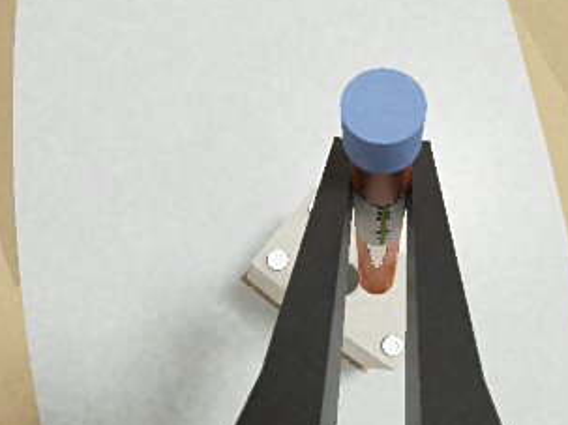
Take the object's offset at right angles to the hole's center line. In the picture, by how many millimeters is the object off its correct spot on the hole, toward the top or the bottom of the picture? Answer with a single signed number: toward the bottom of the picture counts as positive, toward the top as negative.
+4.3 mm
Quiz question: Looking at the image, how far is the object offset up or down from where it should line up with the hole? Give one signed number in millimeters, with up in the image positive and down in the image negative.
-4.3 mm
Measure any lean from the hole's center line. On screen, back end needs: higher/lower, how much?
Lower, 7°
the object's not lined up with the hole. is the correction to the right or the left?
to the left
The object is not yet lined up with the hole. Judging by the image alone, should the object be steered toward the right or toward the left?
Toward the left
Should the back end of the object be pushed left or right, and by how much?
Right, 12°
